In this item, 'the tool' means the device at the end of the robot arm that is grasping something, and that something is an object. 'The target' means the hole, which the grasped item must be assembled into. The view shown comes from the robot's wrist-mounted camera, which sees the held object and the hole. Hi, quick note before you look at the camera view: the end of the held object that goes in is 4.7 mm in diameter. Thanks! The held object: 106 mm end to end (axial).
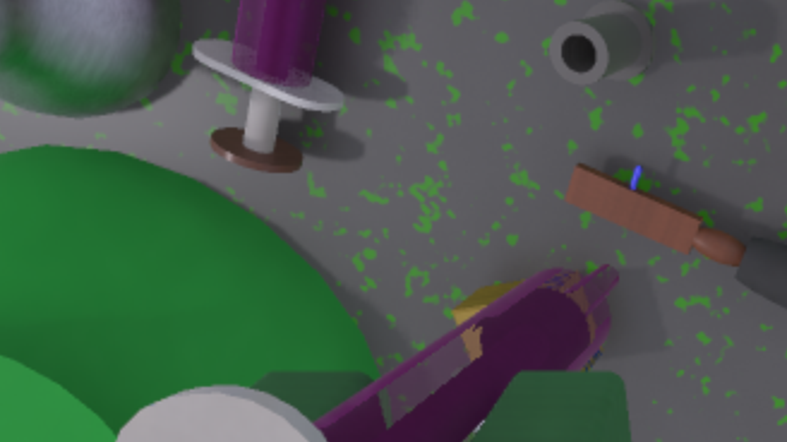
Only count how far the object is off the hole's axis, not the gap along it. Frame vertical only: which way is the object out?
Toward the bottom
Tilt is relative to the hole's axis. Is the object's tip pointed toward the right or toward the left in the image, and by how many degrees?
Toward the left, 2.7°
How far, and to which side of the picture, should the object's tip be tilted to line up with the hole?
2.7° to the right
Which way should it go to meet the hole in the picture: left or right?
Left
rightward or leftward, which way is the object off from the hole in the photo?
rightward
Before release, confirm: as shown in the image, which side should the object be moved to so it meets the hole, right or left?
Left
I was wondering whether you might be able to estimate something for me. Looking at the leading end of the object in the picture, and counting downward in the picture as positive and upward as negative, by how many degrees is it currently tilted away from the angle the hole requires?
+6.0°
